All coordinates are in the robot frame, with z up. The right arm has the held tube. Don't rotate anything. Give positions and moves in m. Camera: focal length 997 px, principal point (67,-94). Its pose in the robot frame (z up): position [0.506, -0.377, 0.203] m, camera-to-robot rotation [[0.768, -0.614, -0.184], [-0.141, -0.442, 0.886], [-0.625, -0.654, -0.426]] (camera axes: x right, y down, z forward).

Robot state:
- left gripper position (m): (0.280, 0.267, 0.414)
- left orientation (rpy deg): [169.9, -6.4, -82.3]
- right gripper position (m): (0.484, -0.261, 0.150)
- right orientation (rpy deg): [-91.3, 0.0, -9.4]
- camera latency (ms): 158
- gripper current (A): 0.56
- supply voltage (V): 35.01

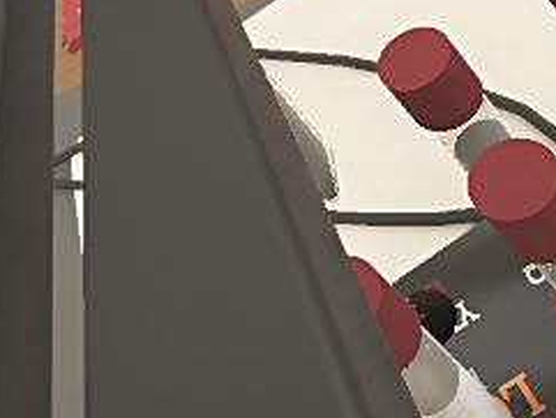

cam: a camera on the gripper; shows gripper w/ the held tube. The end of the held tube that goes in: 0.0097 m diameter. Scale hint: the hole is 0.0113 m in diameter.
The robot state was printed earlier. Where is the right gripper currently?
(0.484, -0.261, 0.150)
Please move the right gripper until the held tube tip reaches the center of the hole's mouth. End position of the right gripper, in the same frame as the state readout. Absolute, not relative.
(0.480, -0.259, 0.111)
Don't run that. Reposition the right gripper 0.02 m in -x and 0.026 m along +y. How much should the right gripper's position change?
(-0.020, 0.026, 0.000)
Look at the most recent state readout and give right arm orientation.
[-91.3, 0.0, -9.4]
